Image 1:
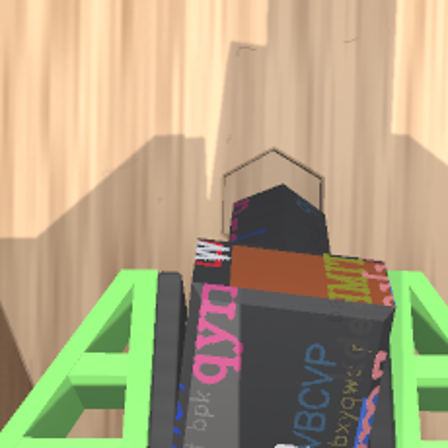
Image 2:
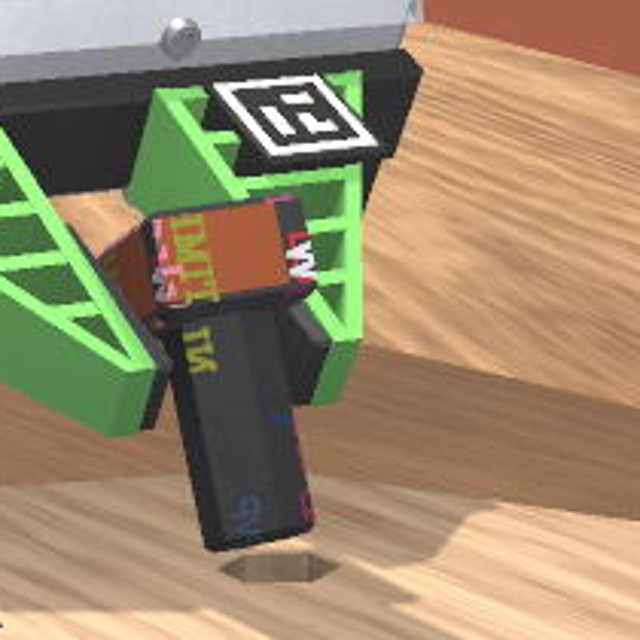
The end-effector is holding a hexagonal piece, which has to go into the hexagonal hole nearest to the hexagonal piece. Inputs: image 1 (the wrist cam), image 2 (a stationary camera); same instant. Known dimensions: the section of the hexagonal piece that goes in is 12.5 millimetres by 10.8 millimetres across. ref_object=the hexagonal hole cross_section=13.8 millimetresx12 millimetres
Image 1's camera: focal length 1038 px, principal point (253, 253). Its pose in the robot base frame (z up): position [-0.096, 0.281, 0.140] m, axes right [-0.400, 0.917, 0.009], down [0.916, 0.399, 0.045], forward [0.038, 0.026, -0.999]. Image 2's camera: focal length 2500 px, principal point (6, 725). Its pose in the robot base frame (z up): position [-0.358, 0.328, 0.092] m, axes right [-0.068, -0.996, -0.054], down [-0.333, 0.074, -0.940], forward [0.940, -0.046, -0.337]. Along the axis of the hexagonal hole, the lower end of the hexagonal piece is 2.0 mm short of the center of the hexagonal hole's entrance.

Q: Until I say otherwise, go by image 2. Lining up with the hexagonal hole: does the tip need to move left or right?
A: right

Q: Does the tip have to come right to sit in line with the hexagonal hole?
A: yes

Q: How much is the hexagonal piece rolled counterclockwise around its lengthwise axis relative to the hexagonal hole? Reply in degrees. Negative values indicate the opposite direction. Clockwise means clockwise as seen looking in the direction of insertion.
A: -6

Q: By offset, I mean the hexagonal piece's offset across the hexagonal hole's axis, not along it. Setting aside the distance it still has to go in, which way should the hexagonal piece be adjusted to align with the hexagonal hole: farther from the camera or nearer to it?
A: Nearer

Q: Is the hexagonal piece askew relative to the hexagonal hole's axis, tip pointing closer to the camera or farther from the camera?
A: closer

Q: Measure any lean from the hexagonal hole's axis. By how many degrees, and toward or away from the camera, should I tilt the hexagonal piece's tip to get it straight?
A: 19 degrees, away from the camera.

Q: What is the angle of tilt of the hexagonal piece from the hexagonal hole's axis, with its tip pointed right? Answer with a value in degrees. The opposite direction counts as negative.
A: +10

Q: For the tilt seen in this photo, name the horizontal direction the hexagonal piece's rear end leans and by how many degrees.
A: Left, 10°
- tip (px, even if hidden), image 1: (275, 230)
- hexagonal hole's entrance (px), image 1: (272, 206)
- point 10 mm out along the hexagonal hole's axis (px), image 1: (275, 206)
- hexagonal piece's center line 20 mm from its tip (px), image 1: (277, 306)
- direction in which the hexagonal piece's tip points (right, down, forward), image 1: [0.01, -0.40, 0.91]
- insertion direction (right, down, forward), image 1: [-0.01, -0.05, 1.00]
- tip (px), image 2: (261, 542)
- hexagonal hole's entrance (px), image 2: (278, 566)
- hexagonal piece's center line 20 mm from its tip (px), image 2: (224, 363)
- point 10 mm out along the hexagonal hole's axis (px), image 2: (276, 476)
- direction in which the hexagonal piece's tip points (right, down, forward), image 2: [0.20, 0.98, 0.00]
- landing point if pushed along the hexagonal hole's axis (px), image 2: (261, 560)
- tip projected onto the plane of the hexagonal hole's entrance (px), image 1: (275, 229)
